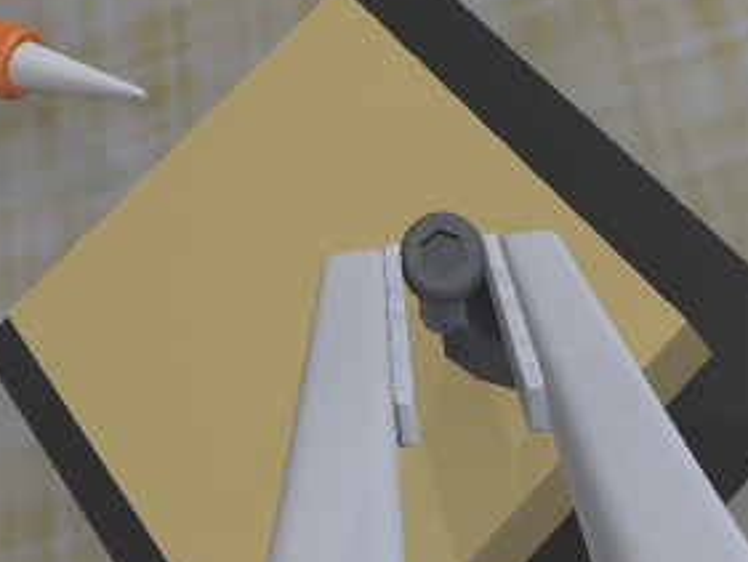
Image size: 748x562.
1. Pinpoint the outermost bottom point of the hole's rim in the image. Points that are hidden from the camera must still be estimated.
[492, 337]
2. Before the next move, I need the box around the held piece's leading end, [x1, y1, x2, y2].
[419, 287, 465, 334]
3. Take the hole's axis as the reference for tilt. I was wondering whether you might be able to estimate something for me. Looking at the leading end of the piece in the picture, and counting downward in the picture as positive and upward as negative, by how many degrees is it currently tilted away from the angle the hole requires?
-3°
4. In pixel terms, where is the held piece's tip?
[442, 310]
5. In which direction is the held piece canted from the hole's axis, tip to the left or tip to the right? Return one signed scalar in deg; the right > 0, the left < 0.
-18
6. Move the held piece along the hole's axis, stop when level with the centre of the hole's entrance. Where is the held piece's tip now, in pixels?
[453, 319]
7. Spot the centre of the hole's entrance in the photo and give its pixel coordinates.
[491, 307]
